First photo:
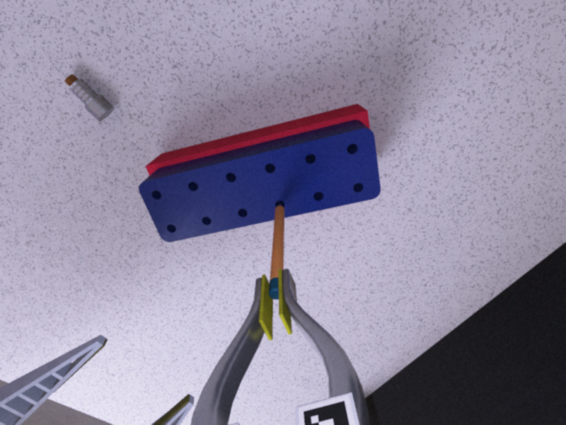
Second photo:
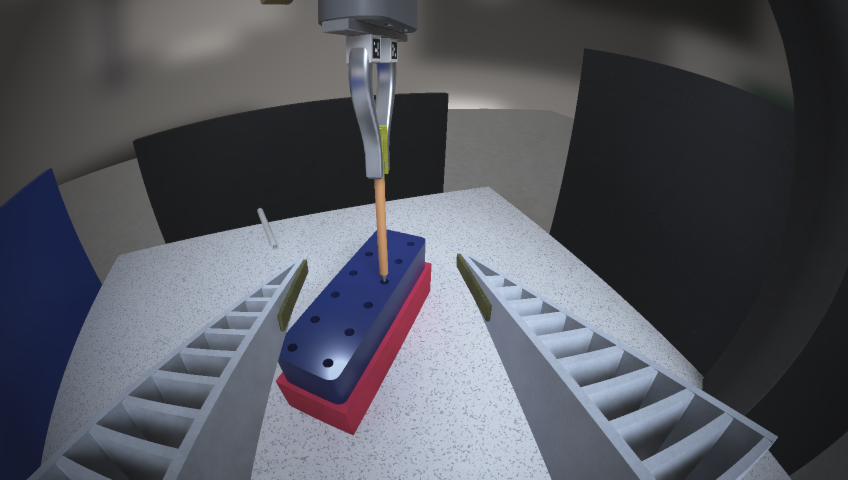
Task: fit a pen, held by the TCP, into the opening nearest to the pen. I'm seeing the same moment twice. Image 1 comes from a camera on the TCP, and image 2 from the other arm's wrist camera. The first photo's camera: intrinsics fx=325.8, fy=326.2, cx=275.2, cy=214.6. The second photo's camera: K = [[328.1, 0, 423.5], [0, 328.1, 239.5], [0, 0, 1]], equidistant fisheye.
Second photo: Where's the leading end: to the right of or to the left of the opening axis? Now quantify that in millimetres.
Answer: 0.0 mm

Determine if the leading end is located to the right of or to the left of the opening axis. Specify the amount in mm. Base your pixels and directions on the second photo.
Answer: 0.0 mm

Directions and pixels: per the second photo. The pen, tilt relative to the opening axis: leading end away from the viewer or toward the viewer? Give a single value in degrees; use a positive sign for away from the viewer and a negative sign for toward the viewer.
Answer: 0

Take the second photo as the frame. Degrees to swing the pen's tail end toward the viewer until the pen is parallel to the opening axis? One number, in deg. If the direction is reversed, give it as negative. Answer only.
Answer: 0
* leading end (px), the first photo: [280, 204]
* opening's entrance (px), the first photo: [279, 204]
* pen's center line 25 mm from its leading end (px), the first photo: [279, 219]
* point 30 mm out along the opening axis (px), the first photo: [279, 222]
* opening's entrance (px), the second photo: [384, 281]
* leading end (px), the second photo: [384, 281]
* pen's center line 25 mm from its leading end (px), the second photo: [383, 257]
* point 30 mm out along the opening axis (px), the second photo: [382, 252]
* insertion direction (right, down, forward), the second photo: [-0.03, 0.83, 0.55]
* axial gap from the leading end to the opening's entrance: 0.1 mm
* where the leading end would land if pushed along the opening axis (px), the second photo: [384, 281]
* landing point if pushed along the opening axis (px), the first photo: [280, 204]
